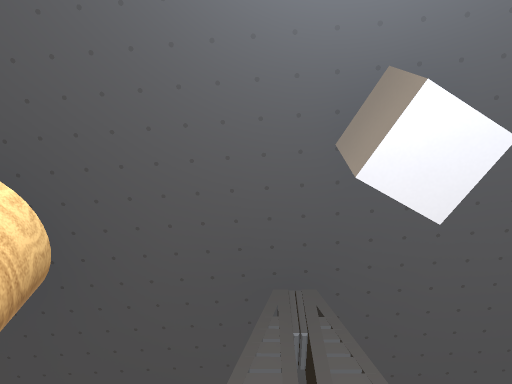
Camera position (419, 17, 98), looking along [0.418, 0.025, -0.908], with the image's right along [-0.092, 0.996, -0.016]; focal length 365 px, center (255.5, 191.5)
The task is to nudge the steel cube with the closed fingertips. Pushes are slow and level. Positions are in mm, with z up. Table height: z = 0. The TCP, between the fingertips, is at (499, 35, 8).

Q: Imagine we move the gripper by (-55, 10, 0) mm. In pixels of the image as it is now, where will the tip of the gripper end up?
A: (362, 141)

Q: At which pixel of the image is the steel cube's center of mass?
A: (413, 141)

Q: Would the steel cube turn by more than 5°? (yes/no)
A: yes
